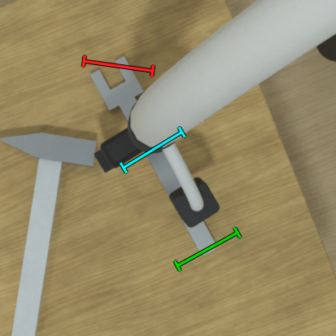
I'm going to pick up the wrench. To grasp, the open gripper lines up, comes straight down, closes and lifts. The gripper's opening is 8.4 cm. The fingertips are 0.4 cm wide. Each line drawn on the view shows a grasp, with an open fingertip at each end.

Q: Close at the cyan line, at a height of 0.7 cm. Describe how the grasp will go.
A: It's held firmly, and lifts cleanly.
